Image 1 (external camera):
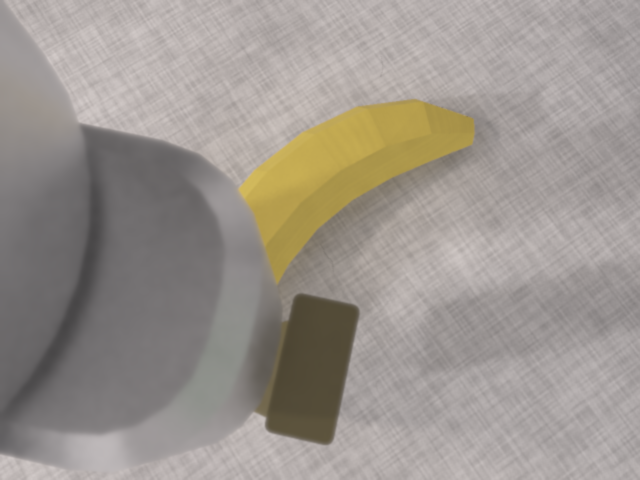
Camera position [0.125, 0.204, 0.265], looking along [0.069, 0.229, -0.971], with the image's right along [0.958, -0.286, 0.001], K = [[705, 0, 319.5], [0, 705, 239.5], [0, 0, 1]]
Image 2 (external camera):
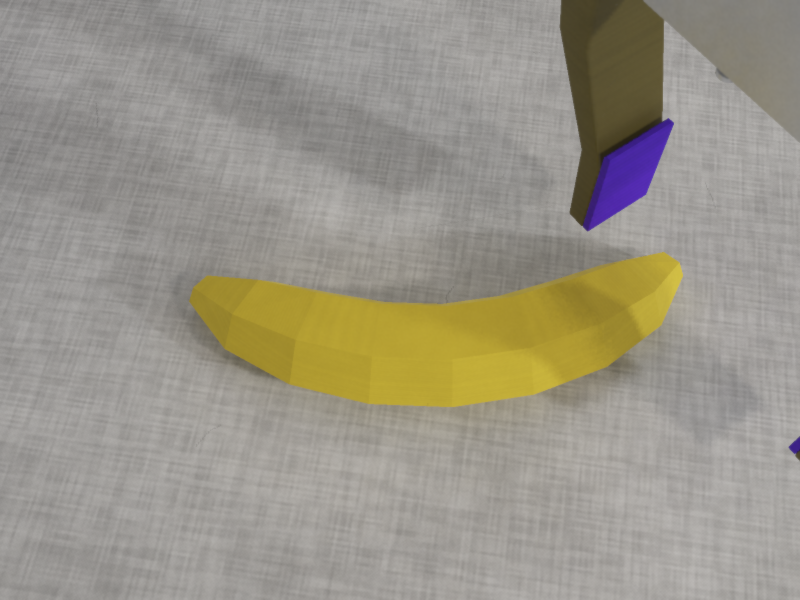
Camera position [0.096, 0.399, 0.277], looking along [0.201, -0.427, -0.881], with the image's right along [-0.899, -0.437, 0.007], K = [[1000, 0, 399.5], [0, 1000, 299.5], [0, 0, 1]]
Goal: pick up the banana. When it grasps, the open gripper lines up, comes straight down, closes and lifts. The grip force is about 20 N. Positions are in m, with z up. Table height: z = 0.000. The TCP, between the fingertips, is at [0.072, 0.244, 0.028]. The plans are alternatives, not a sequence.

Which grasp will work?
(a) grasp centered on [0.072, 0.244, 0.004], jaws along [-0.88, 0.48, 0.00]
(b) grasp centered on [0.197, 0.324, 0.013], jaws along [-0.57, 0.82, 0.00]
(a)

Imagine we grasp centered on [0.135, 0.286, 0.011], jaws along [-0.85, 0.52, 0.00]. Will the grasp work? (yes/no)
yes

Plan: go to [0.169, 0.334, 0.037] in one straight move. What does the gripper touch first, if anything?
Nothing

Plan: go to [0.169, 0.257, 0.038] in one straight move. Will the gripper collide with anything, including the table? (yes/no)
no

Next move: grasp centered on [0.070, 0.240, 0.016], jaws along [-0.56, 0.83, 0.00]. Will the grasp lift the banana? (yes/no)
no

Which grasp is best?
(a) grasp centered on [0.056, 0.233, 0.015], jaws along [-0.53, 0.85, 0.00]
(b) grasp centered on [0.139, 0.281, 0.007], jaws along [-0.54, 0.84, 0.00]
(b)
